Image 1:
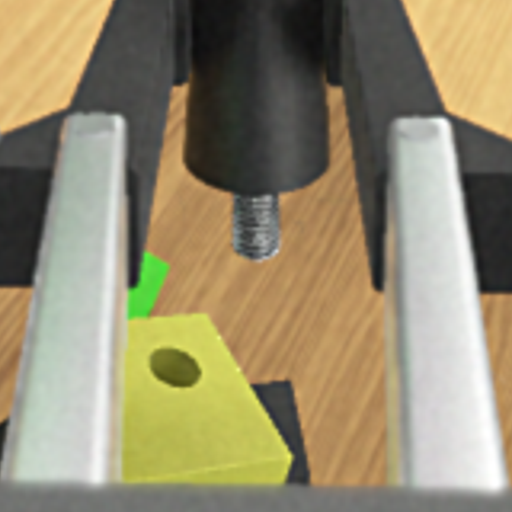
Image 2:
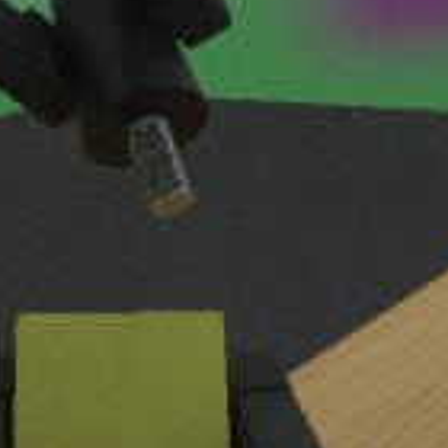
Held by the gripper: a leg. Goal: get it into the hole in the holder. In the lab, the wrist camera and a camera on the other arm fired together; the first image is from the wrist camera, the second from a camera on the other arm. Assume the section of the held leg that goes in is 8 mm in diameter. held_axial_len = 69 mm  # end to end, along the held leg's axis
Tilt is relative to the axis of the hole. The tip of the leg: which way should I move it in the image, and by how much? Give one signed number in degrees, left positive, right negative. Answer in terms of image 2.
15°
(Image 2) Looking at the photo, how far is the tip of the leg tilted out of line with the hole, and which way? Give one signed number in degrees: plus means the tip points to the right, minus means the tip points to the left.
15°
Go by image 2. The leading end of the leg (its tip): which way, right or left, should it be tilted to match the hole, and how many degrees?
Left, 15°
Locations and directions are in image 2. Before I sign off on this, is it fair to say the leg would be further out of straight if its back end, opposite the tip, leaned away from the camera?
Yes
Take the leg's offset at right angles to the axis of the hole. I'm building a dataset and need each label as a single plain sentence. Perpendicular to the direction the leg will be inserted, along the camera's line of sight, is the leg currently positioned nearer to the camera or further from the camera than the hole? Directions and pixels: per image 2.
It is positioned nearer to the camera.
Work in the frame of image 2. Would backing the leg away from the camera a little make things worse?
No
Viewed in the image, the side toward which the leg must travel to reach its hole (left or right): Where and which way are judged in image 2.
Left
